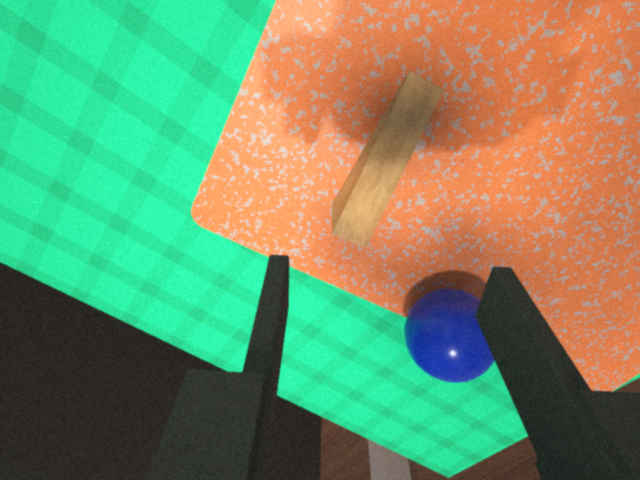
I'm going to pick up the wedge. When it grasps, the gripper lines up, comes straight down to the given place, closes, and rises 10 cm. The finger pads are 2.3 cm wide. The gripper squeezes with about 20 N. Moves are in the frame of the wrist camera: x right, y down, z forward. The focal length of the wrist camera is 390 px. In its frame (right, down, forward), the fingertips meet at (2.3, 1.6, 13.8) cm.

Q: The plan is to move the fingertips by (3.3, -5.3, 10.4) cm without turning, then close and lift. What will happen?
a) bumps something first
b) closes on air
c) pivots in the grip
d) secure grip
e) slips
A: a
